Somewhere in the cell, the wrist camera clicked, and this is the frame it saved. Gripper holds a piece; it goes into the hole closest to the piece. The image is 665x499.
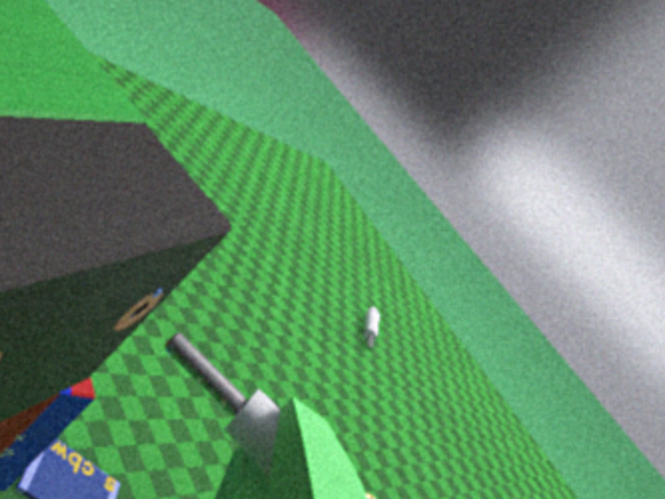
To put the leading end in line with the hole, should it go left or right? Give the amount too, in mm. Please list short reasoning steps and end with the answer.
Leading end at [170, 338], hole at [139, 310]
Gap along the axis ≈ 7.7 mm
Pushed straight in, it lands at [145, 306]
Its miss has a component of 7.1 px right
Scale that way ≈ 5.61 px/mm
Offset = 7.1 / 5.61 = 1.3 mm
Answer: 1.3 mm left
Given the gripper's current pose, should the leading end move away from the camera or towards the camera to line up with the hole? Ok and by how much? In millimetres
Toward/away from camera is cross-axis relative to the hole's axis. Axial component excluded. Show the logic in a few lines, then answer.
Leading end at [170, 338], hole at [139, 310]
Gap along the axis ≈ 7.7 mm
Pushed straight in, it lands at [145, 306]
Its miss has a component of 0.8 px away from the camera
Scale that way ≈ 1.13 px/mm
Offset = 0.8 / 1.13 = 0.7 mm
Answer: 0.7 mm towards
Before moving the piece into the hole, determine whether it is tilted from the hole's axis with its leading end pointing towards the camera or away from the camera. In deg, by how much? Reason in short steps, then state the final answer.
If it were straight, the piece would be seen about 81° from end-on
It's seen about 84° from end-on
Its back end leans 84 - 81 = 3° away from the camera, so its leading end points towards the camera
Answer: 3° towards
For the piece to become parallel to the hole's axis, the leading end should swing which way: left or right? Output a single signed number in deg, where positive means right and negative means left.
+7
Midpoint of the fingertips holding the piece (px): [279, 431]
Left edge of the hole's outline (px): [128, 318]
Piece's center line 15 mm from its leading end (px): [229, 397]
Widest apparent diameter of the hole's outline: 27 px
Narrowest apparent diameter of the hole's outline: 5 px
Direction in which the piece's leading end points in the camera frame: [-0.73, -0.65, 0.18]
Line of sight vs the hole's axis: 78°
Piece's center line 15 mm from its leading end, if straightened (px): [221, 404]
